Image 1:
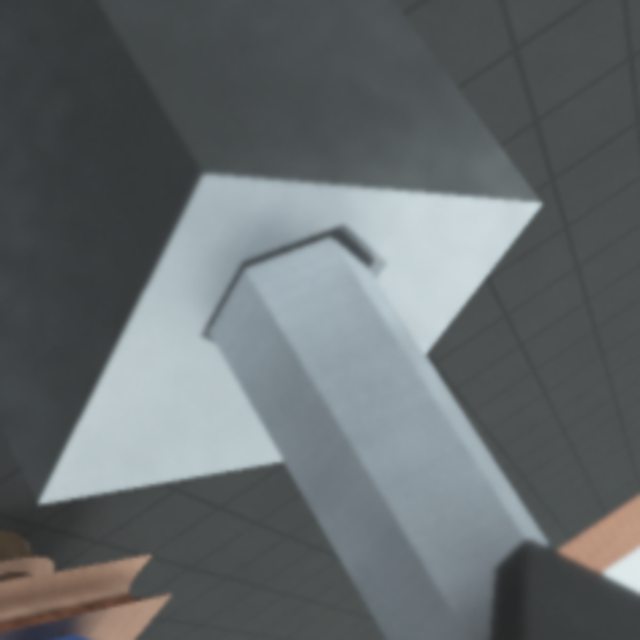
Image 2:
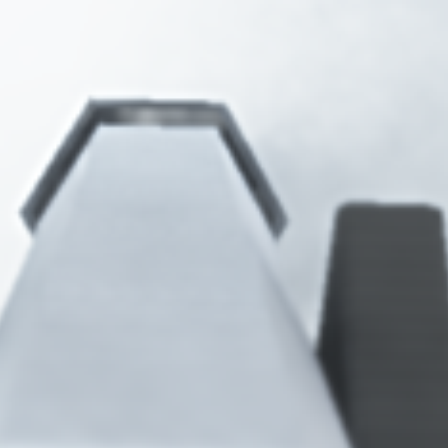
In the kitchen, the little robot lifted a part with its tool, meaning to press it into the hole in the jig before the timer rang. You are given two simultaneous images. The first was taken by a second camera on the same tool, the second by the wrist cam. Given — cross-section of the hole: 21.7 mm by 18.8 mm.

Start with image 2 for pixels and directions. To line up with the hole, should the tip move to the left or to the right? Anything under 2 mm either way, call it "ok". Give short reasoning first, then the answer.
Tip at (154, 227), hole at (153, 216)
Gap along the axis ≈ 0.2 mm
Pushed straight in, it lands at (154, 226)
Its miss has a component of 1.0 px to the right
Scale that way ≈ 11.37 px/mm
Offset = 1.0 / 11.37 = 0.1 mm
=> ok
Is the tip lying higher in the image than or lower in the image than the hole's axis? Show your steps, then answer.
Tip at (154, 227), hole at (153, 216)
Gap along the axis ≈ 0.2 mm
Pushed straight in, it lands at (154, 226)
Its miss has a component of 9.9 px toward the bottom of the picture
Scale that way ≈ 11.34 px/mm
Offset = 9.9 / 11.34 = 0.9 mm
=> lower
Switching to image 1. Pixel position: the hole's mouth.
(297, 297)
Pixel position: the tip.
(291, 299)
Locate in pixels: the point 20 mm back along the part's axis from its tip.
(375, 436)
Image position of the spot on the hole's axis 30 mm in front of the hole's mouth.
(426, 505)
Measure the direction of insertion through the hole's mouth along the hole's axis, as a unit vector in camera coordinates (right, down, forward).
[-0.54, -0.80, 0.28]
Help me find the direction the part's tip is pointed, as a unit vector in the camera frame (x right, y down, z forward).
[-0.54, -0.80, 0.28]
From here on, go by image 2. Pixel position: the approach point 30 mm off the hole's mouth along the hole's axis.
(150, 283)
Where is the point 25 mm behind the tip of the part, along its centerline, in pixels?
(153, 282)
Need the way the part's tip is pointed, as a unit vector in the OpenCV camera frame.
[0.00, -0.01, 1.00]
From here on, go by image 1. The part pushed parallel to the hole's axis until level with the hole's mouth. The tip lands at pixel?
(290, 298)
